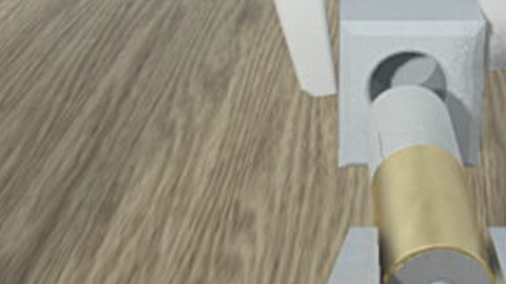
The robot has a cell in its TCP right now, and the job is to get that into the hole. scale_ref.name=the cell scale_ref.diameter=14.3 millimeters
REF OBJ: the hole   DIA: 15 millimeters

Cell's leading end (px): x=407, y=123
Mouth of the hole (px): x=408, y=90
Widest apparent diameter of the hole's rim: 79 px
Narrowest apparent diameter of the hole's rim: 73 px
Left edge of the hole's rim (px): x=369, y=97
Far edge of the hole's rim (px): x=414, y=126
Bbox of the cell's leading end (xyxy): [365, 84, 449, 160]
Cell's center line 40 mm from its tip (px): x=430, y=251
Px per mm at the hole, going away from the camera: 4.9
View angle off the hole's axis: 22°
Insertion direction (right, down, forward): [-0.03, -0.34, 0.94]
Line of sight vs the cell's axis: 25°
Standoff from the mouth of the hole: 0.0207 m
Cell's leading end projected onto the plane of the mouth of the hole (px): x=399, y=79
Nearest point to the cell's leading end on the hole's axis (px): x=416, y=135
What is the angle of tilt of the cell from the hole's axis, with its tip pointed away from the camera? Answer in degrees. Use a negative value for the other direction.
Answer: -1
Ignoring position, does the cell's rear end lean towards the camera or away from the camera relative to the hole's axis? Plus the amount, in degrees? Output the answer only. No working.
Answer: Away, 1°
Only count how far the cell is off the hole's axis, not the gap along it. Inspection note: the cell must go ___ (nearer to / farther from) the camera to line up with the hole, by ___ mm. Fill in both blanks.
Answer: Farther from, 2.7 mm
